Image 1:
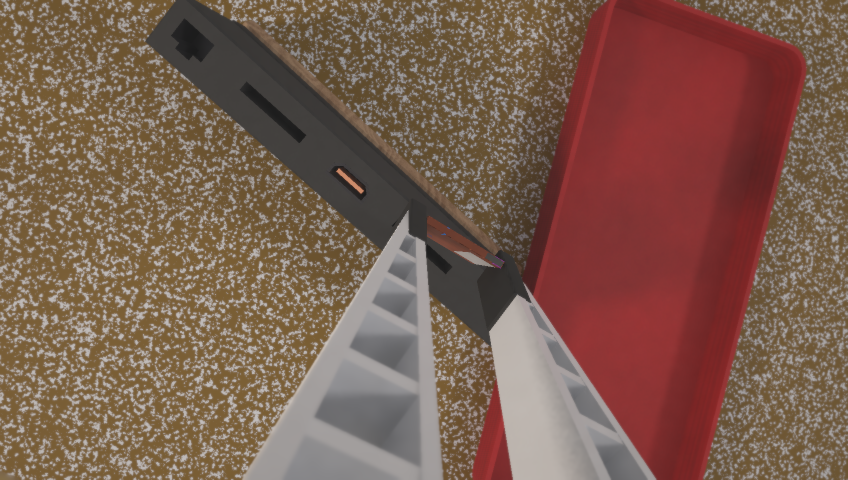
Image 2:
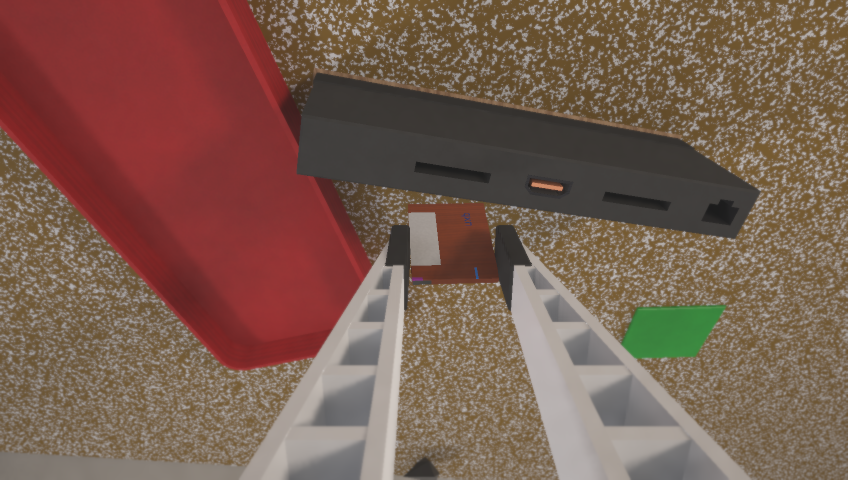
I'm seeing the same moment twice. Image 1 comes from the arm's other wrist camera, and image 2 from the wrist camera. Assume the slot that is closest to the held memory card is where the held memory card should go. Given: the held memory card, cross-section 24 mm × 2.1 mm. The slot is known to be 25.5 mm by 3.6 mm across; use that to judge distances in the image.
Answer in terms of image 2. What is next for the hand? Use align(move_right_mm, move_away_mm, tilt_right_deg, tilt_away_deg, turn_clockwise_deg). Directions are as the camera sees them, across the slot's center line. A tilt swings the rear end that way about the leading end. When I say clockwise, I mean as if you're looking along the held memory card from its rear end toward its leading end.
align(5.6, -5.3, 6, -14, 11)
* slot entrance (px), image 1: (422, 246)
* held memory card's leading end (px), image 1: (442, 242)
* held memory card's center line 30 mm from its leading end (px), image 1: (463, 242)
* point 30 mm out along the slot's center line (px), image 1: (421, 268)
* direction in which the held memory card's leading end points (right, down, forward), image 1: [-0.15, 0.00, 0.99]
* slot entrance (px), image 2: (453, 172)
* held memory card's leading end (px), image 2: (445, 205)
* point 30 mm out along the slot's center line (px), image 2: (468, 212)
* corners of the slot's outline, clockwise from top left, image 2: (416, 161), (491, 173), (488, 183), (414, 171)
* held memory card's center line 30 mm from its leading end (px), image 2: (455, 276)
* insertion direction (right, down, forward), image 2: [-0.09, -0.49, 0.87]
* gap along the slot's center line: 10.7 mm
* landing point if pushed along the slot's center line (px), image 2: (441, 191)
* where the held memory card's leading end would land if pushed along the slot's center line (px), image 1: (441, 235)
